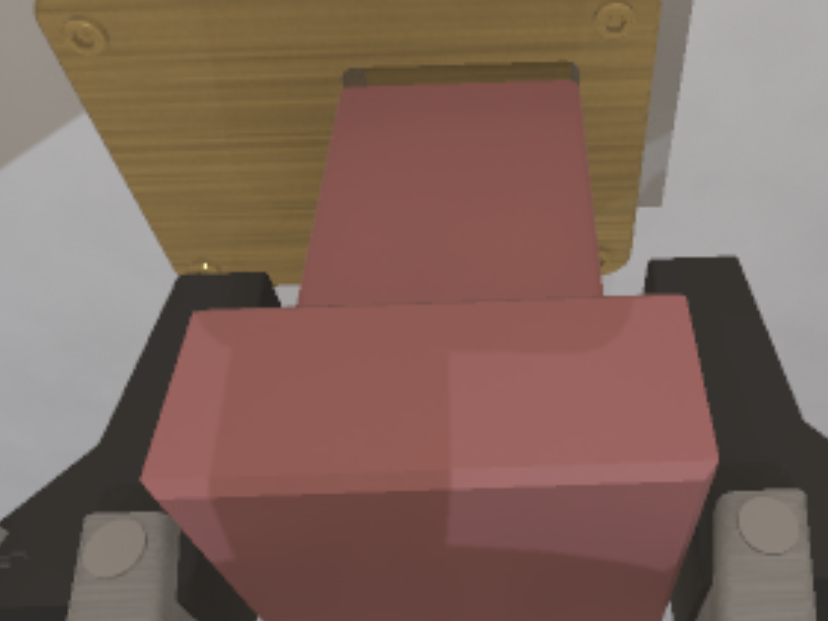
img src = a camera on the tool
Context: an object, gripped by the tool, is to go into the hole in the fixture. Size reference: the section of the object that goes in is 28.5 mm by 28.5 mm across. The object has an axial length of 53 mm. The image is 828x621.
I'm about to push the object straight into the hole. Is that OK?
Yes. It's lined up and straight, so guide it straight in.

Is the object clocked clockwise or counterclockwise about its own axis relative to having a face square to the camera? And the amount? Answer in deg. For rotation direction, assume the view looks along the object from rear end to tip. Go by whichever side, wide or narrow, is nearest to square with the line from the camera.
Counterclockwise, 6 deg

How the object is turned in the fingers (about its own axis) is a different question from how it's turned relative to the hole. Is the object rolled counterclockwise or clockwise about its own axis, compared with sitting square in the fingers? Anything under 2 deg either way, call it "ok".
ok
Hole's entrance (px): [468, 156]
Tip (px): [468, 173]
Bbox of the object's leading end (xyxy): [337, 79, 580, 250]
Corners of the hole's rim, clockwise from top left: [339, 68], [580, 60], [573, 227], [378, 233]
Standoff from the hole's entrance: 3.5 mm
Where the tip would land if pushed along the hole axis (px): [468, 156]
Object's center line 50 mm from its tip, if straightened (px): [456, 551]
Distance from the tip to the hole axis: 0.0 mm
